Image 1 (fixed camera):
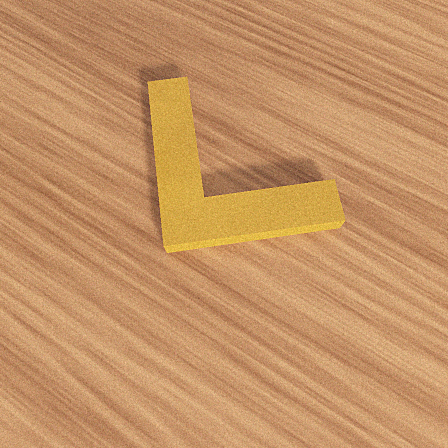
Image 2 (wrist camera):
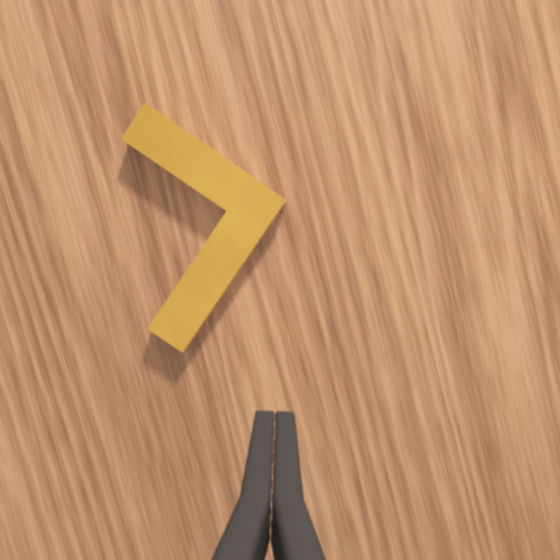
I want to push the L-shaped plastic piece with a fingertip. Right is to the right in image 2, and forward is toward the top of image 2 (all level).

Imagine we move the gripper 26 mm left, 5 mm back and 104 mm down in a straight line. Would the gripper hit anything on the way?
Yes
